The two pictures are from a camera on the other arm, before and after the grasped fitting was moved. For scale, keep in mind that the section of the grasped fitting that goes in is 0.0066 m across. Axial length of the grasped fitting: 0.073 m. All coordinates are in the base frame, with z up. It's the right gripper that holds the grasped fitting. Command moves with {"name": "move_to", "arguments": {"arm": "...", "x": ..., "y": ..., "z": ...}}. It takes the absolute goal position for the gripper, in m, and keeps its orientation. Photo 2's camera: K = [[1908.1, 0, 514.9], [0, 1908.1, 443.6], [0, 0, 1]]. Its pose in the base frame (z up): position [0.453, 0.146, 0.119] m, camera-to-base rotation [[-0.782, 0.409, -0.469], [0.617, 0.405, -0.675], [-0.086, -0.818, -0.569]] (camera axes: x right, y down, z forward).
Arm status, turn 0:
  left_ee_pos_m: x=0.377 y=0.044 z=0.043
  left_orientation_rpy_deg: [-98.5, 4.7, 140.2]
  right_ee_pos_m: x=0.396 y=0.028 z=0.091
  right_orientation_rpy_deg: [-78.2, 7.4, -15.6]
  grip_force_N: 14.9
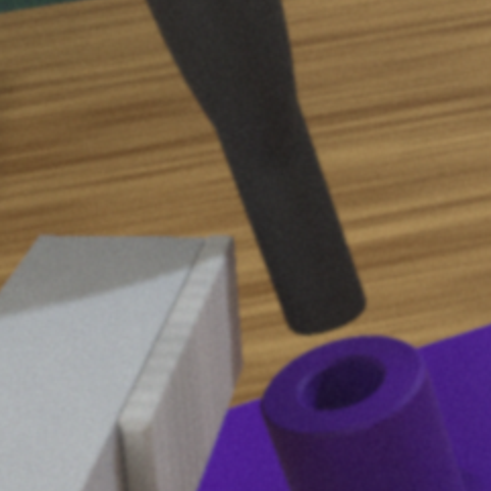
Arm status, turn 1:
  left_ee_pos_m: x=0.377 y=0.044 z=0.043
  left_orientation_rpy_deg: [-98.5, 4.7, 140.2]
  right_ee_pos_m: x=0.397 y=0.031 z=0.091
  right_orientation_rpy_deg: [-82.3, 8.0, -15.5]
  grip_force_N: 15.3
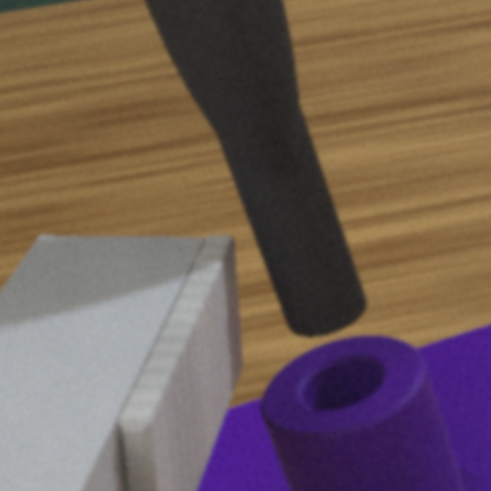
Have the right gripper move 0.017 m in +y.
{"name": "move_to", "arguments": {"arm": "right", "x": 0.397, "y": 0.048, "z": 0.091}}

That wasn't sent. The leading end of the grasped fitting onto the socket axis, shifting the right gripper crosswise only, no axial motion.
{"name": "move_to", "arguments": {"arm": "right", "x": 0.396, "y": 0.027, "z": 0.091}}

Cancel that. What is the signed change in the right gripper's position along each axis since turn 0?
x=0.001 y=0.003 z=0.000
